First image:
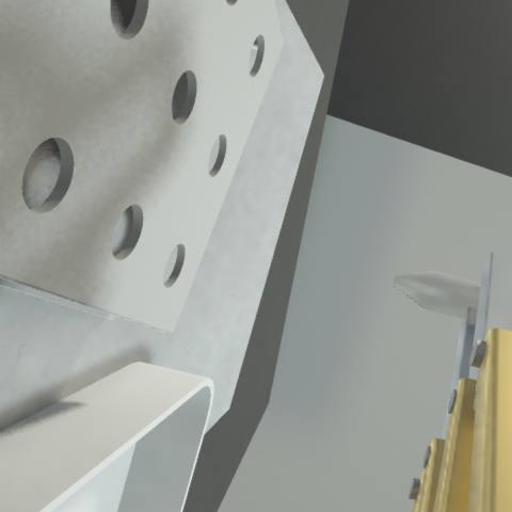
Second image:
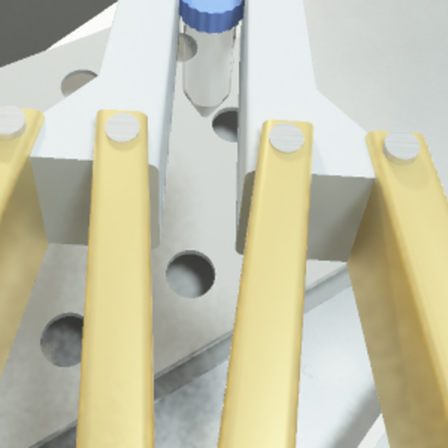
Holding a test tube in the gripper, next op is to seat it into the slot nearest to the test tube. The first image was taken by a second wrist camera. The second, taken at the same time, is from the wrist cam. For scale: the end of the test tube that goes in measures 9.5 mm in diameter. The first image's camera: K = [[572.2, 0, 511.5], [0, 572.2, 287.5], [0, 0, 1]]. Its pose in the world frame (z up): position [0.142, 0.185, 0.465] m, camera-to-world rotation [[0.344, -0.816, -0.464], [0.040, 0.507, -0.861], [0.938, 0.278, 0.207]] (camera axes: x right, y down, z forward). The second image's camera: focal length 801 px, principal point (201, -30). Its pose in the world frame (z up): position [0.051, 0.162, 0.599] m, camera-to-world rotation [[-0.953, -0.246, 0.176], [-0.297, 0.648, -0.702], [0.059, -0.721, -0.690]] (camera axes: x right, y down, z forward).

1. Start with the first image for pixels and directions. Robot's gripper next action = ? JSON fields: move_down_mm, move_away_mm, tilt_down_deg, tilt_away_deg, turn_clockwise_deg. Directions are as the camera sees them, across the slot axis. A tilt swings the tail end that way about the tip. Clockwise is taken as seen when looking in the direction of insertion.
{"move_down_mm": 5.7, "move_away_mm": -5.1, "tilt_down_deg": 1, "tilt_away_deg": 1, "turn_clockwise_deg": 0}
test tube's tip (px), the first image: (394, 280)
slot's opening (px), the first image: (128, 232)
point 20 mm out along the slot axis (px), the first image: (228, 260)
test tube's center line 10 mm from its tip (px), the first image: (435, 291)
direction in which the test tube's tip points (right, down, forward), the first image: [-0.95, -0.26, -0.19]
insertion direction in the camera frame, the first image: [-0.94, -0.28, -0.21]
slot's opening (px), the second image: (190, 273)
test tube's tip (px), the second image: (205, 112)
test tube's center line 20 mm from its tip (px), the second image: (209, 48)
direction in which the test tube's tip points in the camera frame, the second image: [-0.03, 0.72, 0.69]
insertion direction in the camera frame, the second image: [-0.06, 0.72, 0.69]
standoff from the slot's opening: 54.6 mm
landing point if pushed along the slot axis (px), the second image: (191, 243)
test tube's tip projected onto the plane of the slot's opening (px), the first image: (146, 209)
